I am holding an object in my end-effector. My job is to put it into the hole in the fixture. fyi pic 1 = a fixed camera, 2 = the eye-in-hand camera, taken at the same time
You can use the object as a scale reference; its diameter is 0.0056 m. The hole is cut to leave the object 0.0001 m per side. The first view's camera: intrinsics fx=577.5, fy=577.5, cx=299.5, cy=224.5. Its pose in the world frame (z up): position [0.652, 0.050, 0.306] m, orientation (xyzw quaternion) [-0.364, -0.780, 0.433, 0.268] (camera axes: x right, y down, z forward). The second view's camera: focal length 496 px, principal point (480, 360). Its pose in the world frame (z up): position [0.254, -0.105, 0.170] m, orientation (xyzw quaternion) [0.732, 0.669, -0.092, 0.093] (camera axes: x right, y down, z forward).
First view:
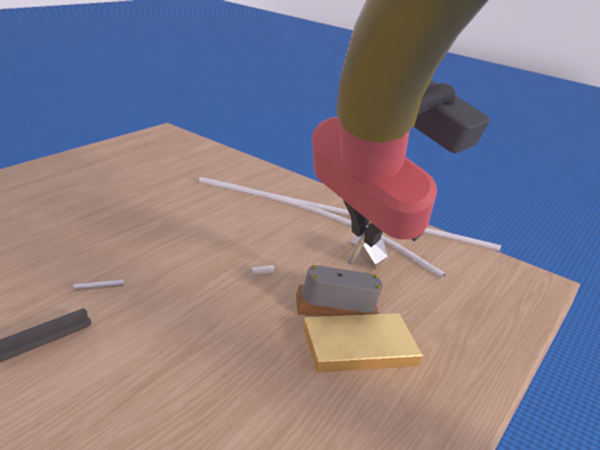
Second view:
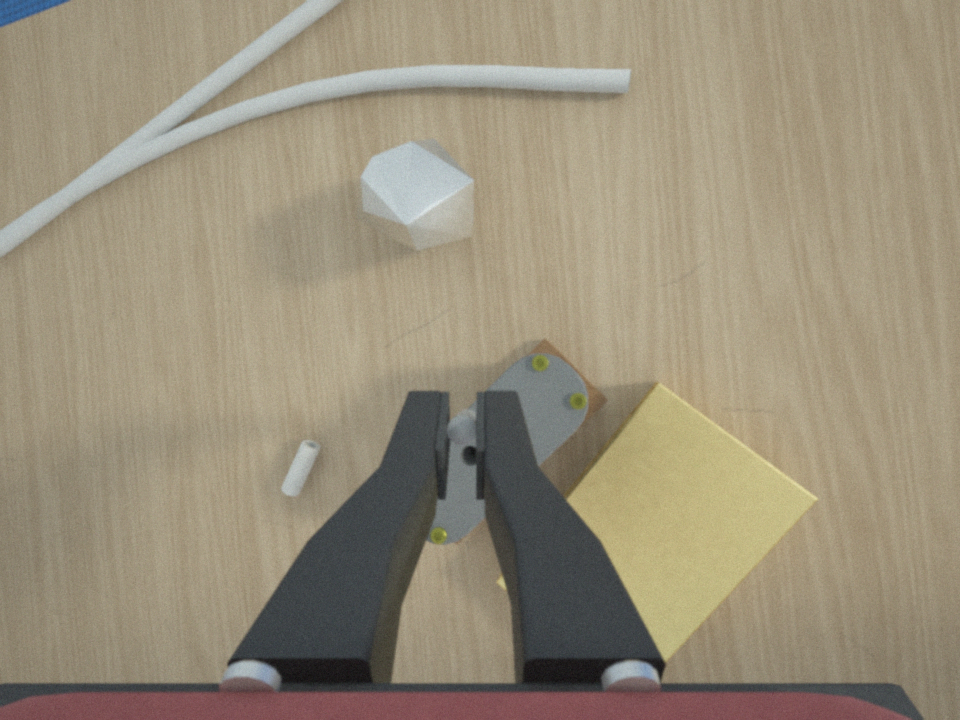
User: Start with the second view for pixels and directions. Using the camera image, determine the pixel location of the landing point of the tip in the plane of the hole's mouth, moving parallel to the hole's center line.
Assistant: (473, 417)
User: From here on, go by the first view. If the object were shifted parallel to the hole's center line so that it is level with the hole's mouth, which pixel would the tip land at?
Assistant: (347, 271)
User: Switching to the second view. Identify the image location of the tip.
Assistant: (467, 419)
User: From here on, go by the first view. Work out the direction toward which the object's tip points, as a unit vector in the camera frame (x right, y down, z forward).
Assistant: [-0.34, 0.76, 0.55]
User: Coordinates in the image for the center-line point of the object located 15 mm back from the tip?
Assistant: (357, 249)
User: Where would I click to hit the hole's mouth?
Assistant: (339, 274)
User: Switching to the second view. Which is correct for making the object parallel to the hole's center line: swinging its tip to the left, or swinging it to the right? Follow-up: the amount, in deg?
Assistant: 10 deg right
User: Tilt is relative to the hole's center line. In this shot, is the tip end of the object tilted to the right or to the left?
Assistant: It's tilted to the left.
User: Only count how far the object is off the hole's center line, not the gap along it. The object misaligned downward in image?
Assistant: No
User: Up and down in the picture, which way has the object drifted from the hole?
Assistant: Up
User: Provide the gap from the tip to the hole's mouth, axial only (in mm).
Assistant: 9.5
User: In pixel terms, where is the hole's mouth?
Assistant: (470, 455)
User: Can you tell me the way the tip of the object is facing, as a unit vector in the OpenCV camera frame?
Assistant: [0.00, 0.07, 1.00]
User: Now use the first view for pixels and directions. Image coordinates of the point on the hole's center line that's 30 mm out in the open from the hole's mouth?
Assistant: (348, 245)
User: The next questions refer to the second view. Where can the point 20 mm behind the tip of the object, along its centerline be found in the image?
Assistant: (464, 423)
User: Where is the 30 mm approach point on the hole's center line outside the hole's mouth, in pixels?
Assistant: (444, 471)
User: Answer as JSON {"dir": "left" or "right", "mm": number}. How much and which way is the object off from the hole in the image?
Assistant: {"dir": "right", "mm": 1.0}
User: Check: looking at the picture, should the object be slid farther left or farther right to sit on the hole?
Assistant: Farther left
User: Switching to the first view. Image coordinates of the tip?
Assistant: (350, 262)
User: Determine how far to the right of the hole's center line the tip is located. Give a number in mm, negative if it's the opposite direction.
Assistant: +6.0
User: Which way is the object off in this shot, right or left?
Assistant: It's off to the right.
